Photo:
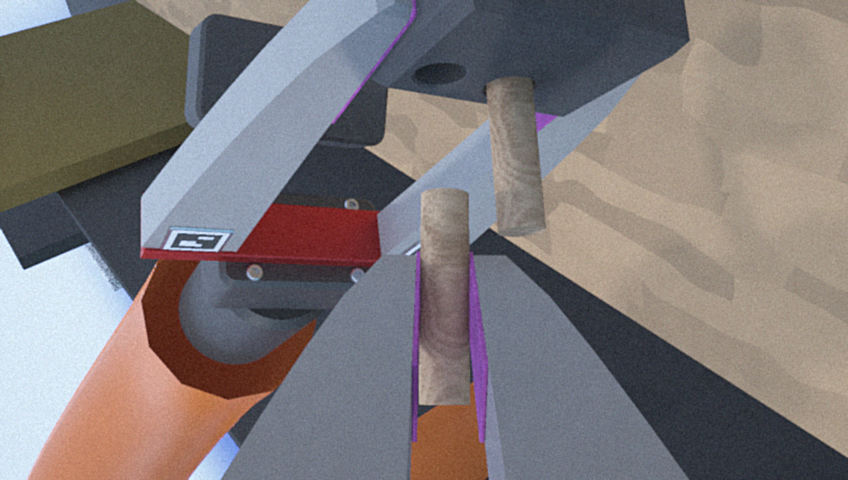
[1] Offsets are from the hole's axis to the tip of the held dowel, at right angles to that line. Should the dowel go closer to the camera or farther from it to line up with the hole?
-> Closer
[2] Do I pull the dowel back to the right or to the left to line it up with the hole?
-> right
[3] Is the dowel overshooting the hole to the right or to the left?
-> left
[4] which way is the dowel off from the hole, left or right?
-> left
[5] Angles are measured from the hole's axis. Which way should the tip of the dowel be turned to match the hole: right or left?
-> Left
